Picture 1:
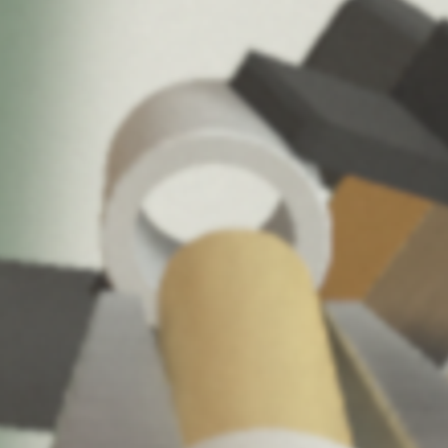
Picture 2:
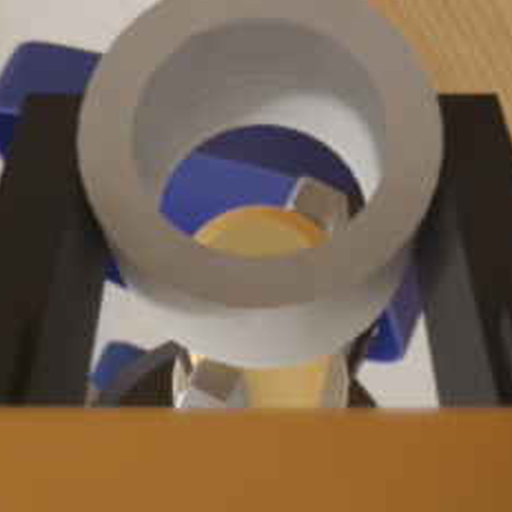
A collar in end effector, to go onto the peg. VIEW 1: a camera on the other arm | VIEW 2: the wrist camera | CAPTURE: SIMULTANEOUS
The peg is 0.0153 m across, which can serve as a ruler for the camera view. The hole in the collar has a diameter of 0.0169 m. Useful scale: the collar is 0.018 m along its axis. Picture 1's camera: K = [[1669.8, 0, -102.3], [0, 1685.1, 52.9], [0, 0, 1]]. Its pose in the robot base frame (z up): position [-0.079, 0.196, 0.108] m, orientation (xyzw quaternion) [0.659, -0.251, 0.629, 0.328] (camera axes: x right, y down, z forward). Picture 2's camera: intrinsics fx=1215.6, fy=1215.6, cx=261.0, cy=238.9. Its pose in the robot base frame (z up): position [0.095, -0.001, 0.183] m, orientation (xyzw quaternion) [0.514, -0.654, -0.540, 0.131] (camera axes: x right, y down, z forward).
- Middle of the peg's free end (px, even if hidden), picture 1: [234, 291]
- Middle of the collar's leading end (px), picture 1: [214, 240]
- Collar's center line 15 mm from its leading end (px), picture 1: [209, 187]
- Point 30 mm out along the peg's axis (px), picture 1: [220, 181]
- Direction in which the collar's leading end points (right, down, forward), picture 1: [-0.14, 0.30, -0.94]
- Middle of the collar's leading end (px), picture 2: [262, 221]
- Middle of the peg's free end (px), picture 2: [260, 279]
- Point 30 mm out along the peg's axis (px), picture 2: [260, 151]
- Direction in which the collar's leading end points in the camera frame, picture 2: [0.01, 0.31, 0.95]
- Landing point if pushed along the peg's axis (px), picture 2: [262, 261]
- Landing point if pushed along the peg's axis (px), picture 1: [218, 284]
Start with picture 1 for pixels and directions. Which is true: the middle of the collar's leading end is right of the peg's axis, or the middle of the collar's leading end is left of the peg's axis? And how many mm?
Left, 1.4 mm
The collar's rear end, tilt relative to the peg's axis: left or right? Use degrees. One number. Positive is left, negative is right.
0
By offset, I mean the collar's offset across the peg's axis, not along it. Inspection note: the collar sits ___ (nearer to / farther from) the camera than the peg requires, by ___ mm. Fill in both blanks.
Nearer to, 0.9 mm
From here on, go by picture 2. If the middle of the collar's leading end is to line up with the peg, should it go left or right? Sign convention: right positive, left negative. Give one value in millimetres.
-0.2
